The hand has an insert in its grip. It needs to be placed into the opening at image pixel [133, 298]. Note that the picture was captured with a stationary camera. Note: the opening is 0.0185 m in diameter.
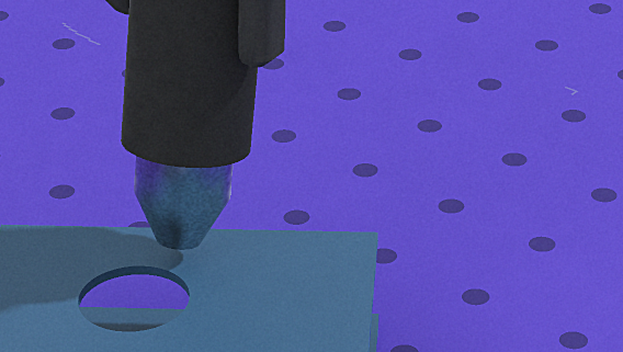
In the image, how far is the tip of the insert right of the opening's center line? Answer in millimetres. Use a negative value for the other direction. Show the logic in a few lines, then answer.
Lower end at [178, 241], opening at [133, 298]
Gap along the axis ≈ 3.4 mm
Pushed straight in, it lands at [179, 257]
Its miss has a component of 49.2 px right
Scale that way ≈ 5.98 px/mm
Offset = 49.2 / 5.98 = 8.2 mm
Final answer: +8.2

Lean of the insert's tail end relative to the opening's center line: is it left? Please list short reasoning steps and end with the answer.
Lower end at [178, 241]
30 mm back along its center line: [191, 72]
If it were straight, that would be at [166, 87]
The difference has a component of 26.3 px right
At about 6.18 px/mm, that's 26.3 / 6.18 = 4.3 mm
Its tail end leans asin(4.3 / 30) = 8° that way, so its lower end points left
Final answer: no

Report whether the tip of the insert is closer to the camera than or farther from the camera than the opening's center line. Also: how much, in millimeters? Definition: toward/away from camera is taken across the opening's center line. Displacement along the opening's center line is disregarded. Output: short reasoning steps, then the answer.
Lower end at [178, 241], opening at [133, 298]
Gap along the axis ≈ 3.4 mm
Pushed straight in, it lands at [179, 257]
Its miss has a component of 36.5 px farther from the camera
Scale that way ≈ 3.44 px/mm
Offset = 36.5 / 3.44 = 10.6 mm
Final answer: farther, 10.6 mm

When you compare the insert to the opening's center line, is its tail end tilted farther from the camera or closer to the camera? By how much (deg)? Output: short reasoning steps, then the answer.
If it were straight, the insert would be seen about 56° from end-on
It's seen about 67° from end-on
Its tail end leans 67 - 56 = 11° farther from the camera, so its lower end points closer to the camera
Final answer: farther, 11°

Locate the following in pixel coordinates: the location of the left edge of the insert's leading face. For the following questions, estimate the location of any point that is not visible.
[156, 239]

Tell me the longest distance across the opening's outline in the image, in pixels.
112 px

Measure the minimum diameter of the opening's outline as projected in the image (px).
65 px

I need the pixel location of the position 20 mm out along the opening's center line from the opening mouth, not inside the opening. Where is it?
[124, 197]

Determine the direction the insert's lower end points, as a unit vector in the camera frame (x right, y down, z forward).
[-0.10, 0.91, 0.40]
